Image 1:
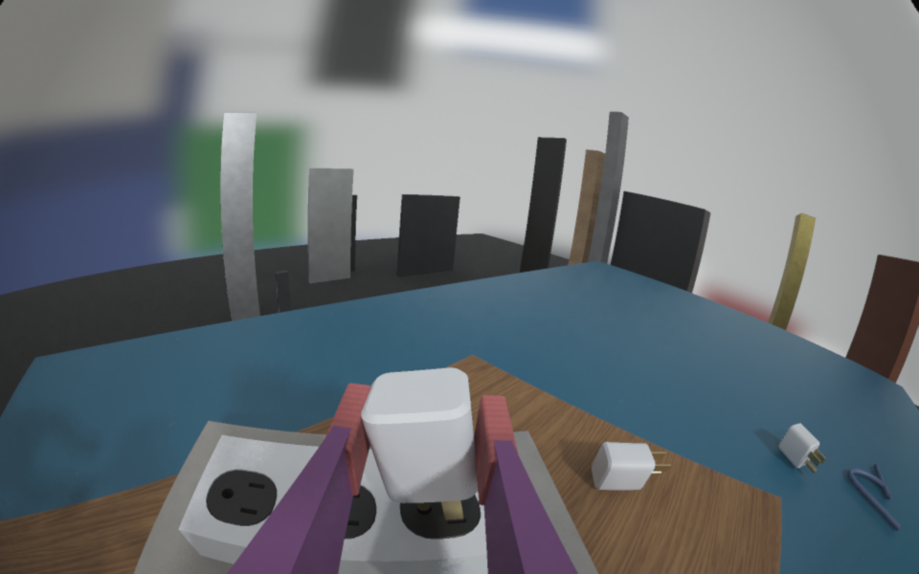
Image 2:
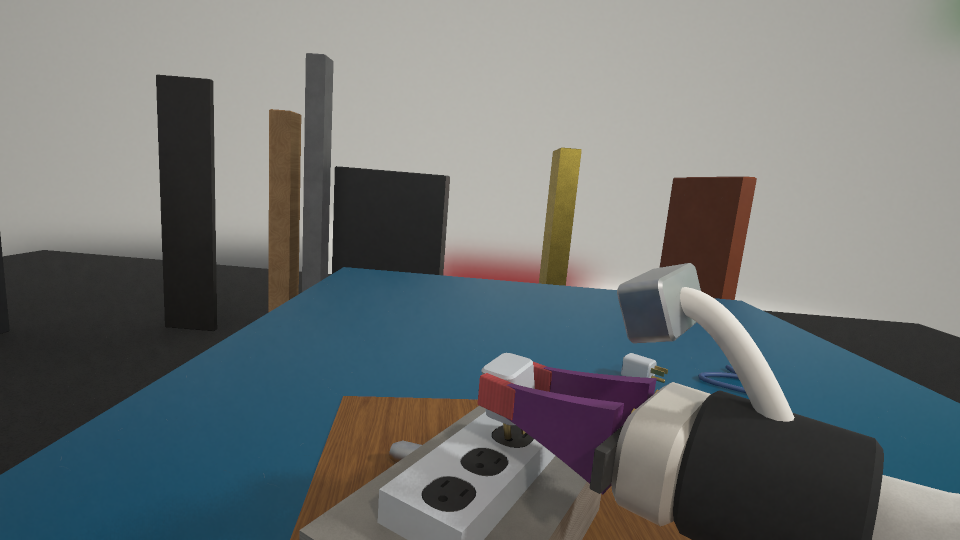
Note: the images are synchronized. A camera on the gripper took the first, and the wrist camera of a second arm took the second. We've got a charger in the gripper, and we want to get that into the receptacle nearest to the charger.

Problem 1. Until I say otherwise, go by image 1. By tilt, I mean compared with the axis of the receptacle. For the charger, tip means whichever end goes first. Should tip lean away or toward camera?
away
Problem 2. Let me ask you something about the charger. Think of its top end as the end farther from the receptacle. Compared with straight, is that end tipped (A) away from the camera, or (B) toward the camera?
A
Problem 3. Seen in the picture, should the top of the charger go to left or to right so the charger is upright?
right
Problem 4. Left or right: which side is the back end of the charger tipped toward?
Left
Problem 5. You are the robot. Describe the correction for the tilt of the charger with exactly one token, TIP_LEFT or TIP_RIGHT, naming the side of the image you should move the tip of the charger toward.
TIP_LEFT
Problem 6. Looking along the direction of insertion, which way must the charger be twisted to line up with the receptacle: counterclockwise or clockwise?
counterclockwise
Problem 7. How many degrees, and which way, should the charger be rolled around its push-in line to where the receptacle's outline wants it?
8° counterclockwise.
